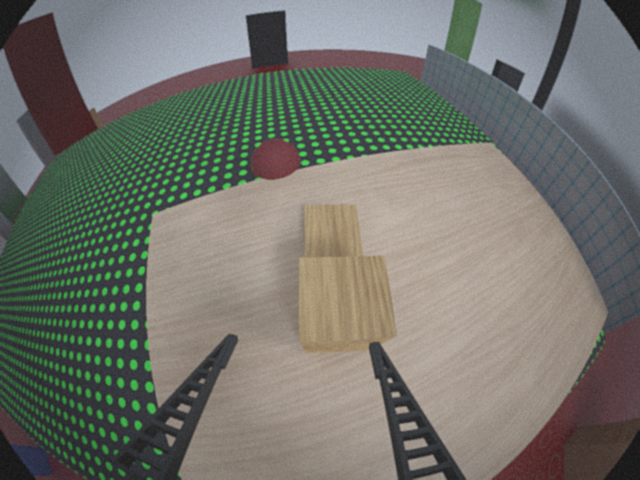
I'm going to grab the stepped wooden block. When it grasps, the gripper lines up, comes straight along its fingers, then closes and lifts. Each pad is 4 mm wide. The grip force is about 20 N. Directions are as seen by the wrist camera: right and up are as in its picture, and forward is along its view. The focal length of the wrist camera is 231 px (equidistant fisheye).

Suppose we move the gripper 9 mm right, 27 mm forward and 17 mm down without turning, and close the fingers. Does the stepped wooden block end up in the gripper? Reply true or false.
false

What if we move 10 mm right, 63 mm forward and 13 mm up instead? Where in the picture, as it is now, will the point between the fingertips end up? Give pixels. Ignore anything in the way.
[320, 295]

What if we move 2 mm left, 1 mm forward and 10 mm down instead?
[298, 357]
